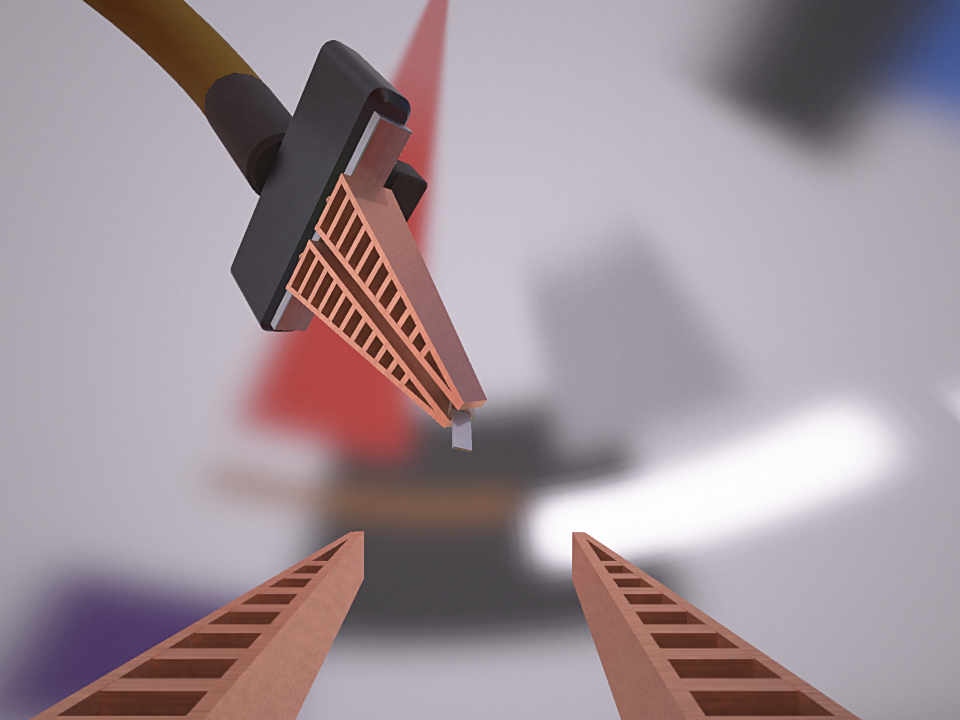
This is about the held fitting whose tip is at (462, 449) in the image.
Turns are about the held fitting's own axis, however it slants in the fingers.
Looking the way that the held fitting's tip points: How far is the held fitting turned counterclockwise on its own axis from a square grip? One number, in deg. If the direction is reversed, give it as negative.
-11
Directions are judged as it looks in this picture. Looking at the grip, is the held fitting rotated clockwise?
no
